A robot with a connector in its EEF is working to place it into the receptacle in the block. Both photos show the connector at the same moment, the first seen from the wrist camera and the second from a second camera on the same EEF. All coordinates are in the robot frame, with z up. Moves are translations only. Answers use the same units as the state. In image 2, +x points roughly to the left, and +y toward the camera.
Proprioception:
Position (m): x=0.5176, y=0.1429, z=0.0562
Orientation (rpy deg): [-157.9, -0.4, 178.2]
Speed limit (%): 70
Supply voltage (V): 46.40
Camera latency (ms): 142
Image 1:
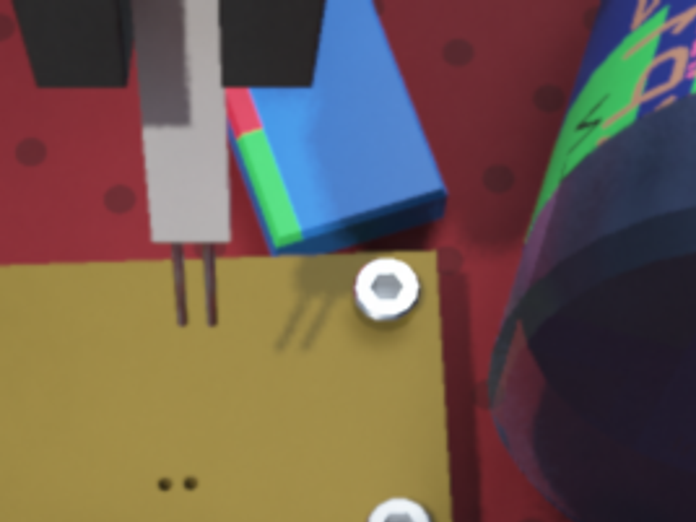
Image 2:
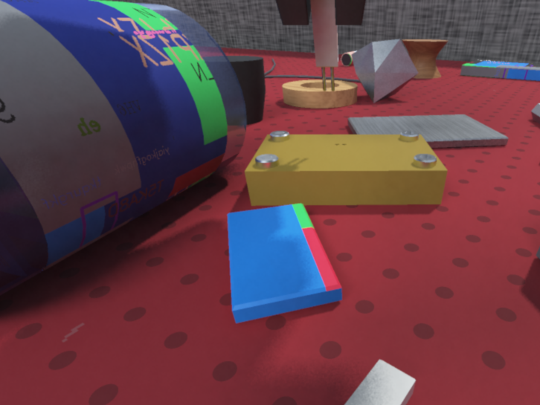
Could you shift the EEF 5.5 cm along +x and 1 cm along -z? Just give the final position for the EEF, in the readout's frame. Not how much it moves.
x=0.5726, y=0.1429, z=0.0462
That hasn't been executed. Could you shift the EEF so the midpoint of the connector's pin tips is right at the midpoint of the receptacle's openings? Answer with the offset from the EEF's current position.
x=-0.0034, y=-0.0045, z=-0.0173
